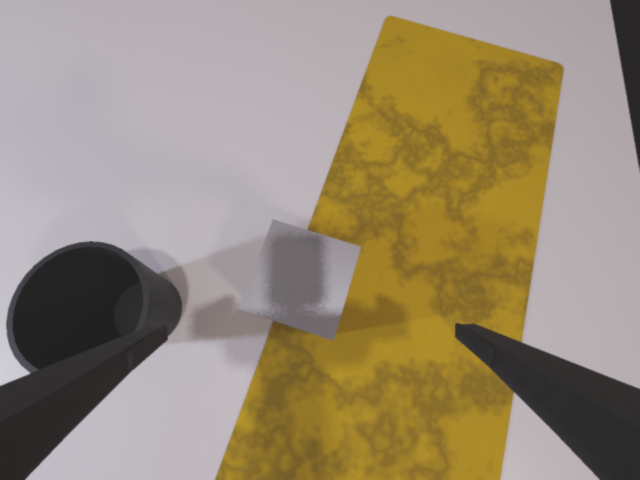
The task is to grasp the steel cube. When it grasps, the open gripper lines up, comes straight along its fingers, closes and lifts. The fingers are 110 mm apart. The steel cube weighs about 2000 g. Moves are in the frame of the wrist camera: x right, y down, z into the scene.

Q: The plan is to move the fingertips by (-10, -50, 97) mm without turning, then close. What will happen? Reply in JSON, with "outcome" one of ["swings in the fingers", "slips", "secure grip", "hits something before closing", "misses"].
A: {"outcome": "slips"}

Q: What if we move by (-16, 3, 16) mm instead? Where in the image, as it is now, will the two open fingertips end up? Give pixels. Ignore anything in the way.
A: (149, 327) and (402, 324)

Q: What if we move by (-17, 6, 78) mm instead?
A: (203, 303) and (373, 302)
